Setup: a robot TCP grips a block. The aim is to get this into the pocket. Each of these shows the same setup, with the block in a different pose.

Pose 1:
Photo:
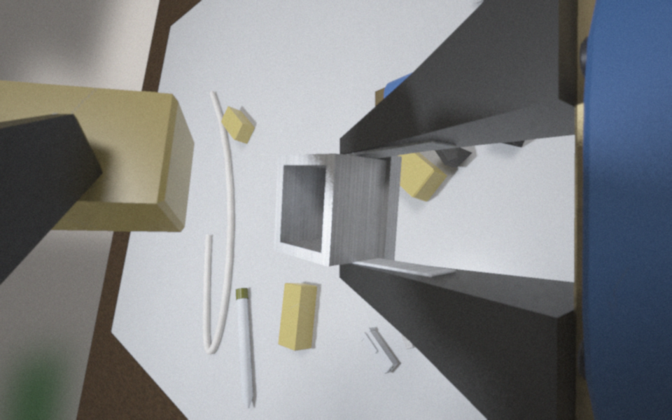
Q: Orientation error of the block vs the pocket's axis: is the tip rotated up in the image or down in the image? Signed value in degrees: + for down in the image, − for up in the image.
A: 0
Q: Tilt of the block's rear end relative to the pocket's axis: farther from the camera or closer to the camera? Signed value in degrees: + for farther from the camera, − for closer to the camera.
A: 35
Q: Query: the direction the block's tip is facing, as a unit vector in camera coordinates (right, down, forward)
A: [0.99, 0.03, 0.17]

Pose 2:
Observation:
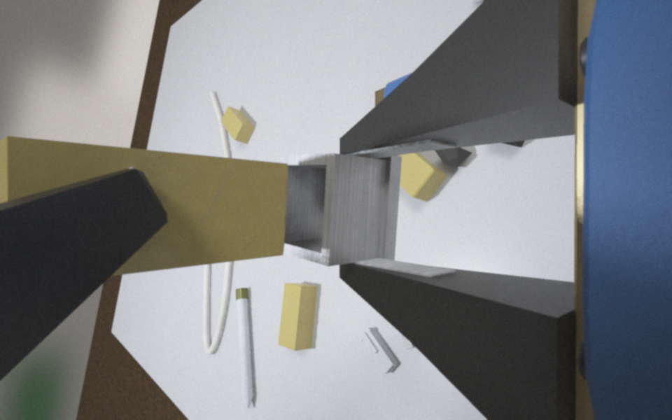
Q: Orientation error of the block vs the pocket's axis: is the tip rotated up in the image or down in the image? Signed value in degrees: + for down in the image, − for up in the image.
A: 0
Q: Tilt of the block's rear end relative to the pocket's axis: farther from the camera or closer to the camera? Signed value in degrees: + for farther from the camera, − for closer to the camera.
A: 0
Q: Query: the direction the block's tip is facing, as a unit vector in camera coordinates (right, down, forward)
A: [0.71, -0.01, 0.70]

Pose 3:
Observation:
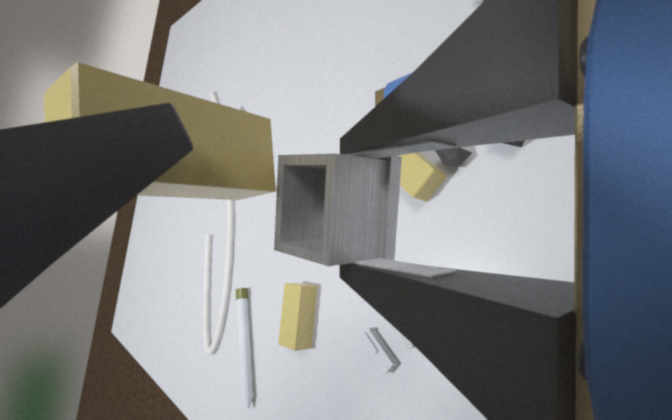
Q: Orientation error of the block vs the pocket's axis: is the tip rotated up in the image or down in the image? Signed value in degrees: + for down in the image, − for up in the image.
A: 2
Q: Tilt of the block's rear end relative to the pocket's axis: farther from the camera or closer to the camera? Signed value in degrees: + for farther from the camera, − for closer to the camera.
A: -9
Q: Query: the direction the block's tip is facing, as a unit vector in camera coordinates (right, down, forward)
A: [0.60, 0.02, 0.80]

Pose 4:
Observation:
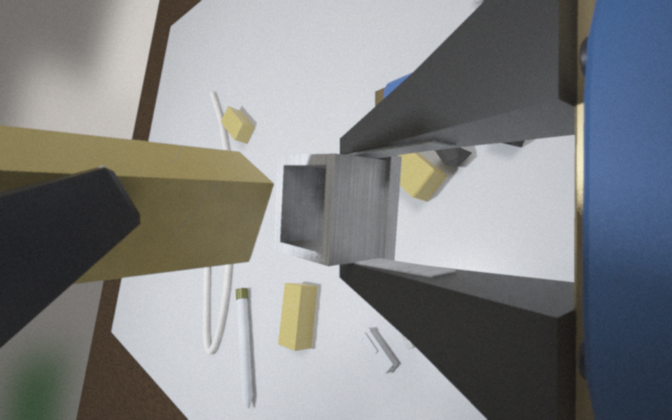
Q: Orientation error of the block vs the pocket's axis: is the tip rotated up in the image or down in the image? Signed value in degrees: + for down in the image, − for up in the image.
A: 0
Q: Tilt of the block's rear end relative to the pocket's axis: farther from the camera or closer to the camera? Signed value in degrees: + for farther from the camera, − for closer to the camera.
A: 0
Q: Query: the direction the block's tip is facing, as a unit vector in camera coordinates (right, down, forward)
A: [0.72, -0.01, 0.69]

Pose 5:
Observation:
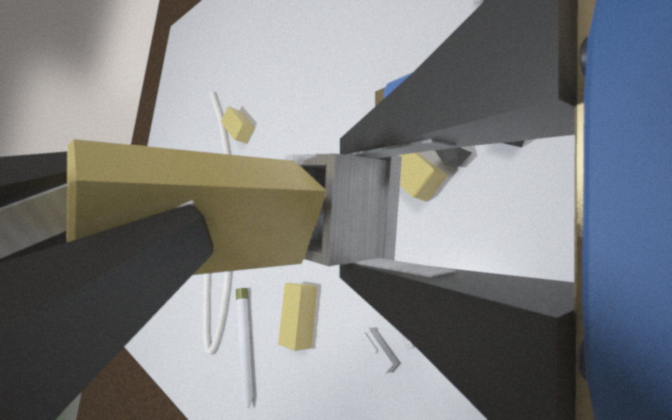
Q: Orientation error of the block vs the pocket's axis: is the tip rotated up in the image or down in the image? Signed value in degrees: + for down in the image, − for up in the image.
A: 1
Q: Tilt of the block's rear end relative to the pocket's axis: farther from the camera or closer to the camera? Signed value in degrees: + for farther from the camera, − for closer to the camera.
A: 7
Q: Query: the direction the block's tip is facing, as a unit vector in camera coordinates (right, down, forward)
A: [0.80, 0.00, 0.61]

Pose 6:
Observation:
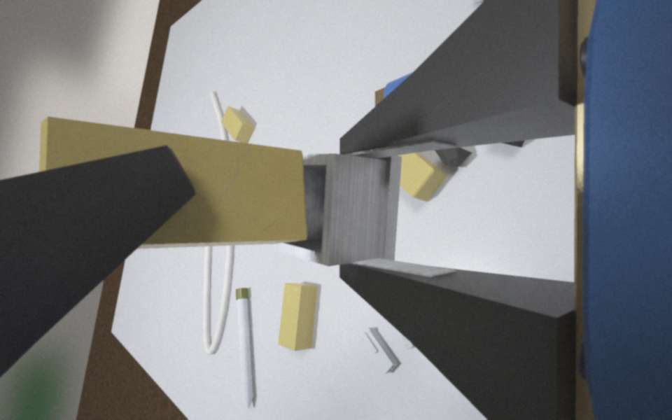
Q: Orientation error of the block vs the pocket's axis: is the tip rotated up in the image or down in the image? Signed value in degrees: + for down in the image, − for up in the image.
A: 2
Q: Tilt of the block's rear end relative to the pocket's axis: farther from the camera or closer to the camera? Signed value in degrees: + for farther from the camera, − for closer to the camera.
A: 9
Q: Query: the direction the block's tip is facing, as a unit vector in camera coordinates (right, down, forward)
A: [0.81, 0.02, 0.58]

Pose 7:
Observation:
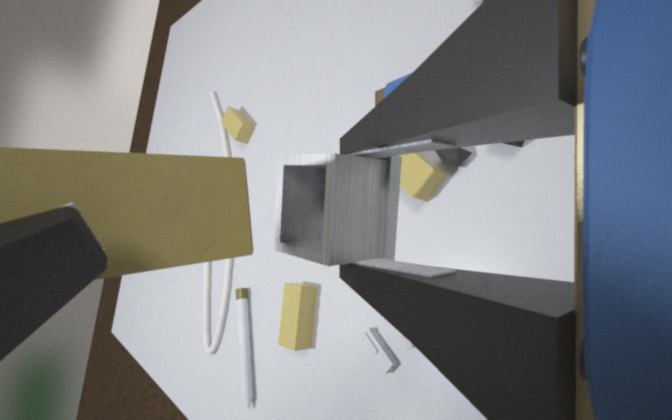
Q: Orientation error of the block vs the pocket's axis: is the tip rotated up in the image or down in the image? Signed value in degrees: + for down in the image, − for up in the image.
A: -3
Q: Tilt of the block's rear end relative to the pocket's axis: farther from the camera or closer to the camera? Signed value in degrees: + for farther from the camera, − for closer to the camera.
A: 2
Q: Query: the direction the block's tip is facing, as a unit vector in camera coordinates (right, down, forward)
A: [0.74, -0.06, 0.67]

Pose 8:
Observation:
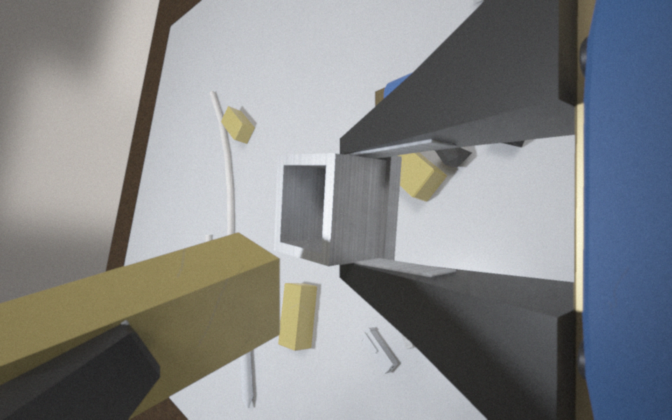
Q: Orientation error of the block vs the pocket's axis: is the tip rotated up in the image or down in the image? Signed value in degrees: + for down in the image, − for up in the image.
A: -12
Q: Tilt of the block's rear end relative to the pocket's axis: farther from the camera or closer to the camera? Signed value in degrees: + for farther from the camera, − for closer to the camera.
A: 2
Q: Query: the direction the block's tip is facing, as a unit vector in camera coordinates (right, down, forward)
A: [0.71, -0.23, 0.67]
